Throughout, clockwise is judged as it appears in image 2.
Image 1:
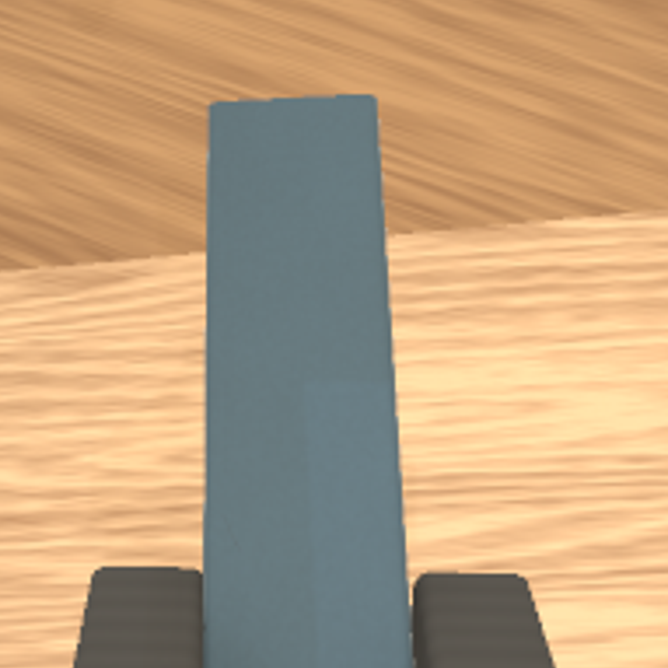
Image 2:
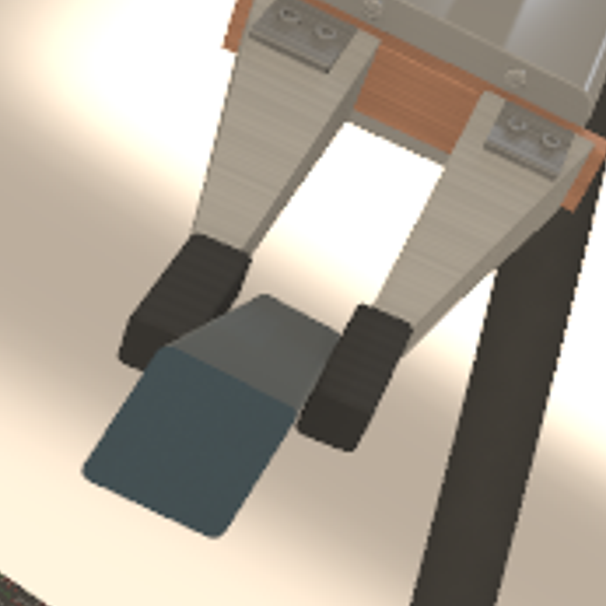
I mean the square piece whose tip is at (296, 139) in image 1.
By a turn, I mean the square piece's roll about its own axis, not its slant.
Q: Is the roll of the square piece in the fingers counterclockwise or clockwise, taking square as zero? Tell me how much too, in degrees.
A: Clockwise, 5 degrees
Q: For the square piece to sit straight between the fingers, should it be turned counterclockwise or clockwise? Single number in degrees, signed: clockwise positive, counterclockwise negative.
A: -5
